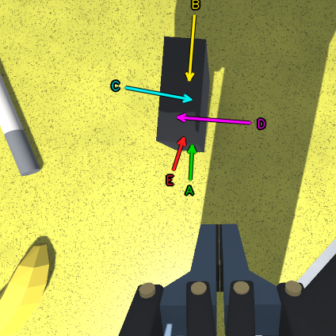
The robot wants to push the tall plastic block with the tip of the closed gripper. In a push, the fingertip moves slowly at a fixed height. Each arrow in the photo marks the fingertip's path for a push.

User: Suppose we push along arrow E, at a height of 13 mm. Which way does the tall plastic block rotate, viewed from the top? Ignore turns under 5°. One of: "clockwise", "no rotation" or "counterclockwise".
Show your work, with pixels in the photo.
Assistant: The push goes from (173, 169) to (183, 138).
In the photo, it goes mostly up.
The center of mass is at (188, 105). Projected to the push's height, it's at (191, 113).
The push's line passes through the center of mass.
Pushing up, through the center of mass, slides it with almost no turn.
Answer: no rotation
